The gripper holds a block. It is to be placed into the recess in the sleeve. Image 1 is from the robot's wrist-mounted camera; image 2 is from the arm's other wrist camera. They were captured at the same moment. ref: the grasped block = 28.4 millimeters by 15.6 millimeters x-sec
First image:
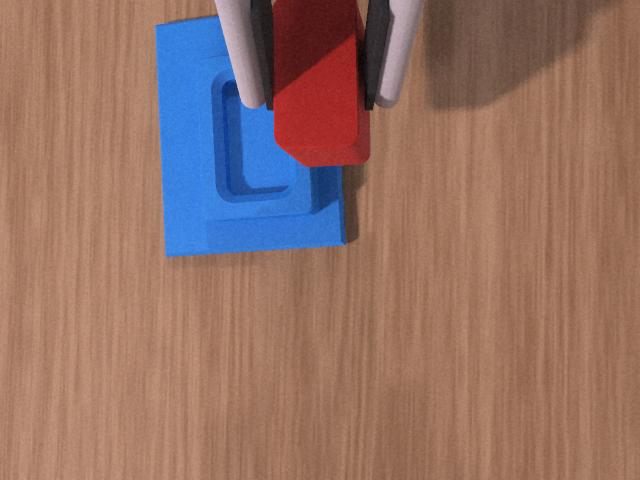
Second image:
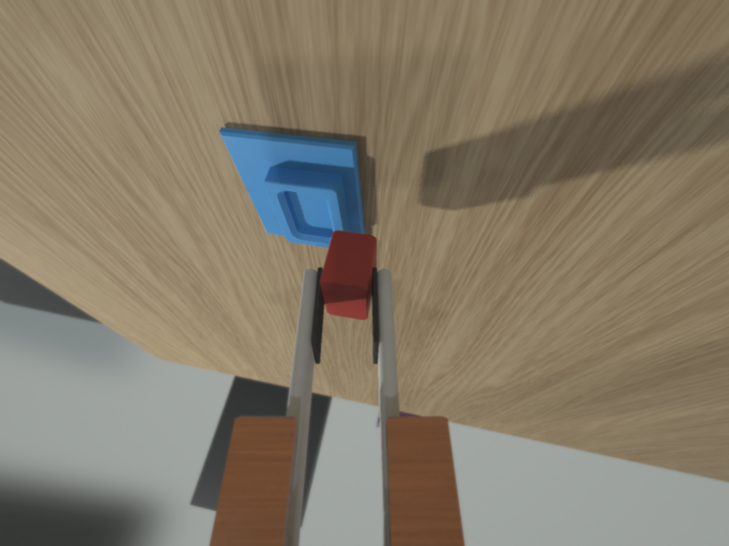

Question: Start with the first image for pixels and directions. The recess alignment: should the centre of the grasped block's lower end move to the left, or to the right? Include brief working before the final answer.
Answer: Leading end at (332, 99), recess at (252, 133)
Gap along the axis ≈ 13.5 mm
Pushed straight in, it lands at (343, 114)
Its miss has a component of 90.4 px to the right
Scale that way ≈ 4.08 px/mm
Offset = 90.4 / 4.08 = 22.2 mm
=> Left

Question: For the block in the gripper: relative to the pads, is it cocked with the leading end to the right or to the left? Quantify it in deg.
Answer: Right, 11 deg

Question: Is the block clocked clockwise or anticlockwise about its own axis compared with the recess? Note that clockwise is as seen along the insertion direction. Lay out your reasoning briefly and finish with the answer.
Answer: Across its leading end, its midline runs from (296, 102) to (369, 97)
Matched to the recess, that would run from (296, 103) to (369, 95)
So it's rolled about 2° clockwise
=> Clockwise

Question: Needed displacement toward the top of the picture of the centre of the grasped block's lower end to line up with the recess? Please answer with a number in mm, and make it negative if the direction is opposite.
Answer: -3.4
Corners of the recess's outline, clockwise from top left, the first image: (218, 78), (282, 70), (288, 190), (224, 195)
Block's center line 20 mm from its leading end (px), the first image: (314, 69)
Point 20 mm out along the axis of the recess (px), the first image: (223, 113)
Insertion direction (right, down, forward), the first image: [0.20, 0.04, 0.98]
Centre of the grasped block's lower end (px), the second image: (356, 253)
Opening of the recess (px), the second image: (308, 219)
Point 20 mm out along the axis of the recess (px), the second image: (294, 262)
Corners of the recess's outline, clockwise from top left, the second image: (280, 193), (323, 199), (333, 242), (296, 236)
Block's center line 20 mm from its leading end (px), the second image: (345, 302)
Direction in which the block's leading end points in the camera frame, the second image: [0.18, -0.87, 0.46]
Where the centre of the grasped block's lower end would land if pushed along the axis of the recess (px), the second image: (363, 223)

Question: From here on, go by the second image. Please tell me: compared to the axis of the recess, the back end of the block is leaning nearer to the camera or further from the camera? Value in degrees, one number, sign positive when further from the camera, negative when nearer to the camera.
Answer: -1

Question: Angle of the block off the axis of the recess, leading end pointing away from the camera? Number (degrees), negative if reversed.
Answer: 1
